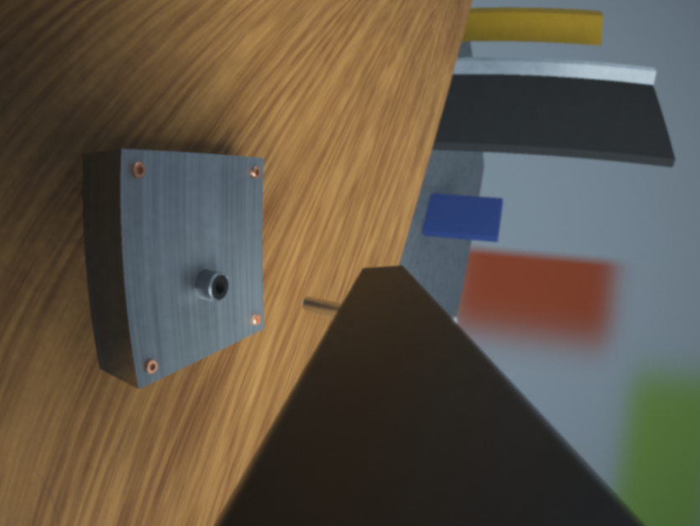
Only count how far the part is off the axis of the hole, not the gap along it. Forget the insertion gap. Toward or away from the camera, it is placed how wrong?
Too much toward the camera
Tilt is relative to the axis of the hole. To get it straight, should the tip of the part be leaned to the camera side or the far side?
Lean it 4° to the camera side.
